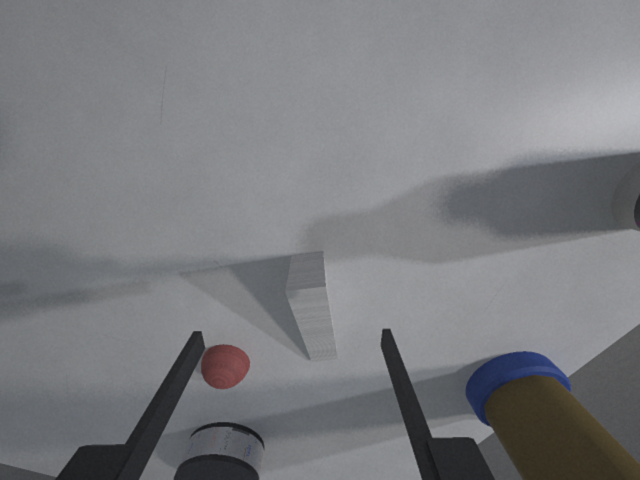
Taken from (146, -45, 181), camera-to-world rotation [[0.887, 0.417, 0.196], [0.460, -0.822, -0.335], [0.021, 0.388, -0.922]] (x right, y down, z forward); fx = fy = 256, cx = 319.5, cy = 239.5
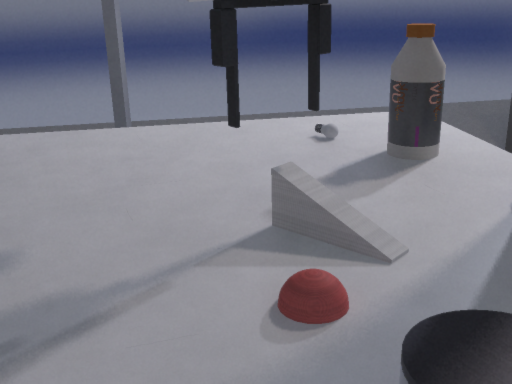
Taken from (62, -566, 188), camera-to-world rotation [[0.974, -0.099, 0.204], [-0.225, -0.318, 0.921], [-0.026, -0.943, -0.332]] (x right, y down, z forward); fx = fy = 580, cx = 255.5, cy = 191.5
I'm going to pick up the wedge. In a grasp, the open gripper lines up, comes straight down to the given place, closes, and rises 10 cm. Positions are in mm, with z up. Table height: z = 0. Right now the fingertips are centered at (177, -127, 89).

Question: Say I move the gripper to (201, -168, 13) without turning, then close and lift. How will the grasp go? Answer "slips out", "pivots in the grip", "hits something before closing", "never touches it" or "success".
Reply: success
